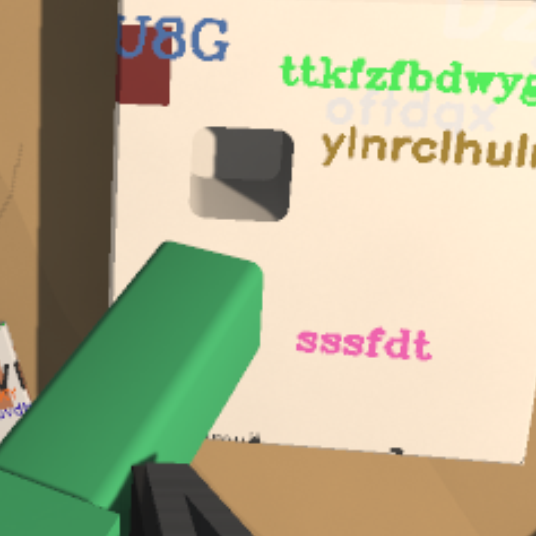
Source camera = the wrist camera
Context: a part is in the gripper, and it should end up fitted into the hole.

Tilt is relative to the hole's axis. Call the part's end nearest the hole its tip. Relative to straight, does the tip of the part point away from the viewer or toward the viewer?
toward

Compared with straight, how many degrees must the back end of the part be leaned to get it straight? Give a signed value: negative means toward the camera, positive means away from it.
-5°

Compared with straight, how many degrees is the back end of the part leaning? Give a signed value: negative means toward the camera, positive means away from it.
+5°

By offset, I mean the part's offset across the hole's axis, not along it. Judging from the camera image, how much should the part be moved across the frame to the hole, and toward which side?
6.4 mm toward the right

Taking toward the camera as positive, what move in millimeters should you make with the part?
0.7 mm

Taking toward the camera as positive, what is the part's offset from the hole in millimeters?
-0.7 mm

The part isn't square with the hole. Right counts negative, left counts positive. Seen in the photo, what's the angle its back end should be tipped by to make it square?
-23°

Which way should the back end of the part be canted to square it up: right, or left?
It should be canted right.
